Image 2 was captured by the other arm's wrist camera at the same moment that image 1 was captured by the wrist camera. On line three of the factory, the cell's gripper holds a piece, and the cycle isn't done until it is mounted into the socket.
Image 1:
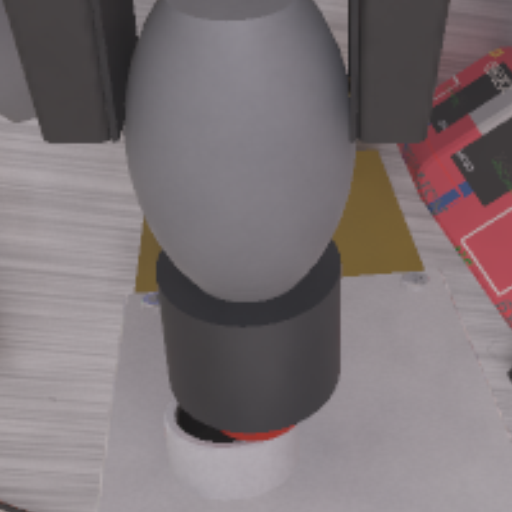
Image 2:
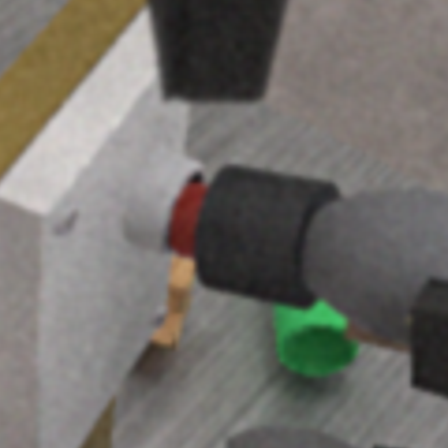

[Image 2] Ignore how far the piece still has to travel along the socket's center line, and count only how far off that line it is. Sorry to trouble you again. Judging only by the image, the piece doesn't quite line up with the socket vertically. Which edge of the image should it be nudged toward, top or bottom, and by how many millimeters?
Top, 1 mm

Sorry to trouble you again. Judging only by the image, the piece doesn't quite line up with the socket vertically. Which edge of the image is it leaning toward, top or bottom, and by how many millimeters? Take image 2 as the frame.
Bottom, 1 mm
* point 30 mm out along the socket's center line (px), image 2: (354, 275)
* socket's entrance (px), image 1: (230, 409)
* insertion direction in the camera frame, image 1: [0.03, 0.91, 0.41]

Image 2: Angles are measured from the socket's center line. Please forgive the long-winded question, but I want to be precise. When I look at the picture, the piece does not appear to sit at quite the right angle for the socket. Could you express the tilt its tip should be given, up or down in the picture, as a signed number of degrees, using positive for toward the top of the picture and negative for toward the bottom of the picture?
+9°

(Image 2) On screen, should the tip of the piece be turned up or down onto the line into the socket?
up
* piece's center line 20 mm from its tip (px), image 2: (298, 242)

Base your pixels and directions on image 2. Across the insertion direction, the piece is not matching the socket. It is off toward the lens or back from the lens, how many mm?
Toward the lens, 4 mm.

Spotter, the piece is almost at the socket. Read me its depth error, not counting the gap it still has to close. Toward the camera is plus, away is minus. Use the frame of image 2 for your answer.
+4 mm
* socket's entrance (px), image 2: (184, 210)
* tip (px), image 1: (257, 404)
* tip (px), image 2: (185, 218)
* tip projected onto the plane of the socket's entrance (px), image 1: (257, 414)
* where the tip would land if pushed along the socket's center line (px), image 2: (177, 215)
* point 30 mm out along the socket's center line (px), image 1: (212, 193)
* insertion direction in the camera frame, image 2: [-0.87, -0.34, 0.36]
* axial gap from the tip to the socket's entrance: 0.1 cm

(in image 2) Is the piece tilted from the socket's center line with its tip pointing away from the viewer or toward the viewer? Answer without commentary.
away

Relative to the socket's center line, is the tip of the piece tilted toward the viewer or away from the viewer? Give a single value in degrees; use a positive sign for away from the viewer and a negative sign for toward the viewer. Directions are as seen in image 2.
10

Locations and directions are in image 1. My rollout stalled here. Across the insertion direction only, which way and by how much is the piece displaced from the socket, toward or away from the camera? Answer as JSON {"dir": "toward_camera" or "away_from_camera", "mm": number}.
{"dir": "toward_camera", "mm": 2}

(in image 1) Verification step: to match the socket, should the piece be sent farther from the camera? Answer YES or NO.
YES
